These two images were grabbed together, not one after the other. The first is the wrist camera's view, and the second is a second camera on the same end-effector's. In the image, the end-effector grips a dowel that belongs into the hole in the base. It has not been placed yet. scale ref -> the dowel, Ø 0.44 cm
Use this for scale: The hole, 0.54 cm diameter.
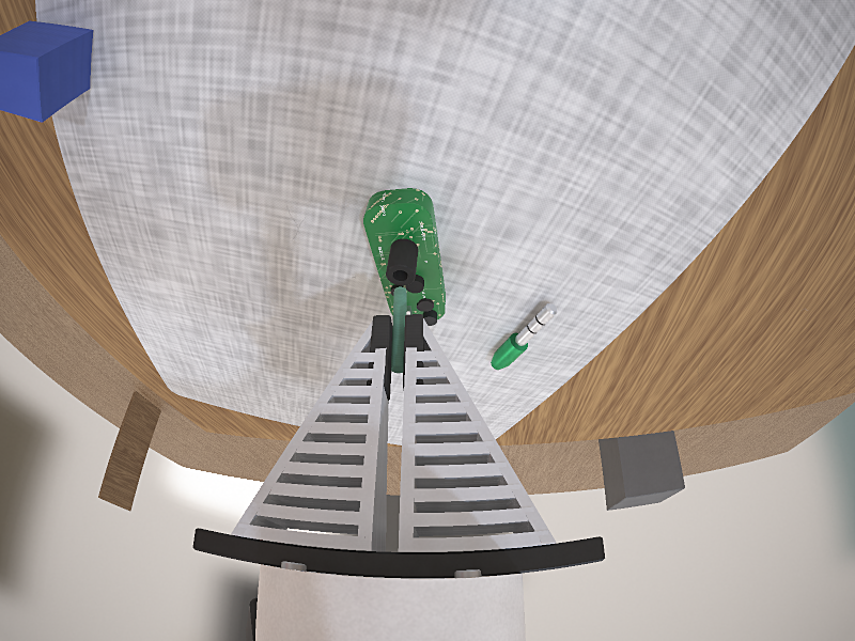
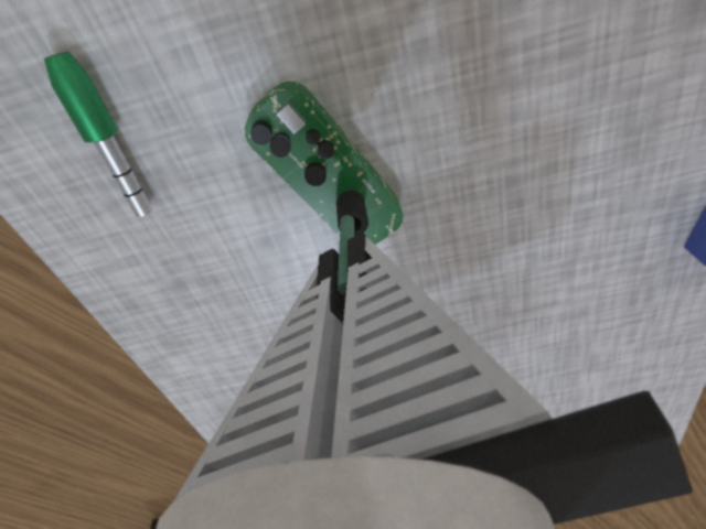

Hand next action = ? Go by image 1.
Tilt the dowel's rear end 4° left, pivoting on its tip. Move the dowel 0.7 mm left and 4.1 mm toward the camera. Then push it straight in.
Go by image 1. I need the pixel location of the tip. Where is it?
(400, 291)
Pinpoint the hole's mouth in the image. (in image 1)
(400, 276)
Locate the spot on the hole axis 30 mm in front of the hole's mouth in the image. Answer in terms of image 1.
(390, 347)
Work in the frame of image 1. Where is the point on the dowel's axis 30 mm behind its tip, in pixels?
(398, 364)
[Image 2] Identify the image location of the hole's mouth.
(353, 224)
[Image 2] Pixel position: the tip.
(347, 221)
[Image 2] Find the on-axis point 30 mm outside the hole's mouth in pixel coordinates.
(360, 283)
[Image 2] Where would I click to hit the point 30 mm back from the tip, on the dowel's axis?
(346, 284)
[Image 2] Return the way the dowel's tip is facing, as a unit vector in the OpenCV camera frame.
[0.00, -0.64, 0.76]
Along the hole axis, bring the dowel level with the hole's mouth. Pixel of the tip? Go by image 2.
(346, 215)
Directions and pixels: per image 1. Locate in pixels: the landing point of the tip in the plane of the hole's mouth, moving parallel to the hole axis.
(401, 284)
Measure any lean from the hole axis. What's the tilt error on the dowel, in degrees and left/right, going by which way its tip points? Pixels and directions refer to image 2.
4° right
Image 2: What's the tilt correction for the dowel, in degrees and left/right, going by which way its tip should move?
4° left
